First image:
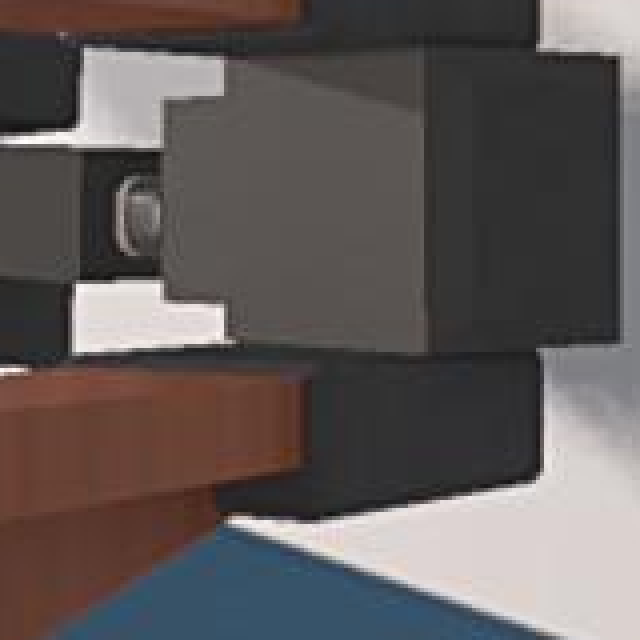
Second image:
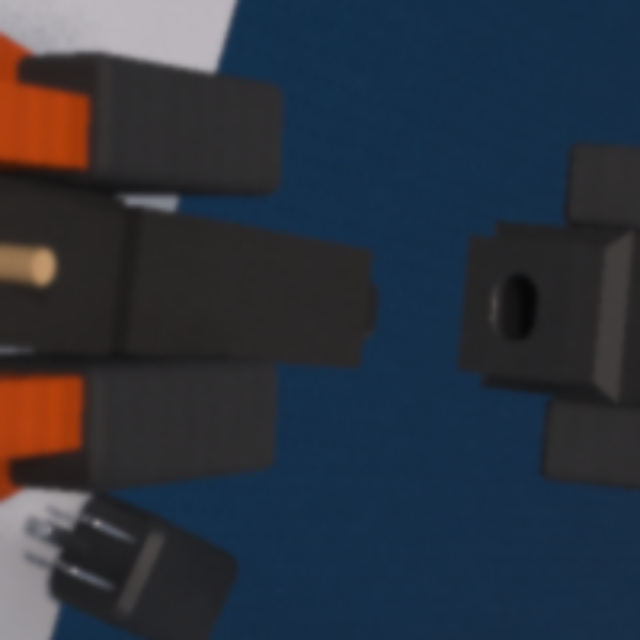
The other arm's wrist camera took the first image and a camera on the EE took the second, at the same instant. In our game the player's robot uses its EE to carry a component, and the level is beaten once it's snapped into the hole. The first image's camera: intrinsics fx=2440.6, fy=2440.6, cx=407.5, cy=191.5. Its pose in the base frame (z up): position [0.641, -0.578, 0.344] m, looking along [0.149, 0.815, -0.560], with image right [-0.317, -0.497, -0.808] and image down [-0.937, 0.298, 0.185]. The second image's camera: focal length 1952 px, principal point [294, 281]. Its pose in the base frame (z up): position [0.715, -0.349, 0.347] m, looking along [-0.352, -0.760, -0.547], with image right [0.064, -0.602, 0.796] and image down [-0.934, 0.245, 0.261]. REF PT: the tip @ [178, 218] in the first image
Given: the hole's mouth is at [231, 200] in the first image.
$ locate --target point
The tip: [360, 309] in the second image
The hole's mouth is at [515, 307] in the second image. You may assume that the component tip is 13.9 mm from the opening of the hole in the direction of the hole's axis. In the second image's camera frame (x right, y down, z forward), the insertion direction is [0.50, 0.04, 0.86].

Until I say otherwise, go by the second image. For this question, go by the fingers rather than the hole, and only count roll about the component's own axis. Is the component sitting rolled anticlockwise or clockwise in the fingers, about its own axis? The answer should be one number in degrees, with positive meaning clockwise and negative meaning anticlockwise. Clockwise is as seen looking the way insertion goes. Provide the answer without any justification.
4
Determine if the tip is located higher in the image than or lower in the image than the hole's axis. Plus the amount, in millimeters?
1 mm lower
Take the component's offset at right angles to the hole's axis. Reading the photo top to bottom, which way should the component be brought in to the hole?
Toward the top
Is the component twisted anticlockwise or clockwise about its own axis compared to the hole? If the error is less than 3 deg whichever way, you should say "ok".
ok
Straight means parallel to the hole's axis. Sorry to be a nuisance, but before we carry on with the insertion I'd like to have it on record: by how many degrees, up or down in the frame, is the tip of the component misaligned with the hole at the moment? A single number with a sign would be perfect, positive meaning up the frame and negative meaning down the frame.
-2°
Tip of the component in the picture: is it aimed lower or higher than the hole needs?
lower
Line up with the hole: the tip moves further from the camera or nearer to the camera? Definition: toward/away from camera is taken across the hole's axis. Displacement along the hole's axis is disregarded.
nearer
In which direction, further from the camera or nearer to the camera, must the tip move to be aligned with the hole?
nearer
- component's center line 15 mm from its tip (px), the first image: [48, 209]
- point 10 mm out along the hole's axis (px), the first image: [129, 200]
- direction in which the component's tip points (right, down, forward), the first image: [0.62, 0.03, -0.79]
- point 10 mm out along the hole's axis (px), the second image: [457, 303]
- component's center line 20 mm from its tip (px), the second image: [206, 289]
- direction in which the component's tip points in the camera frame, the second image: [0.50, 0.07, 0.86]
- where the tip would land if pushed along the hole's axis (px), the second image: [445, 314]
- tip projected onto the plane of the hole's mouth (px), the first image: [319, 219]
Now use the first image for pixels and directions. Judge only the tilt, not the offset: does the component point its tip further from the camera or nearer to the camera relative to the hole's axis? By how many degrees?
0 deg
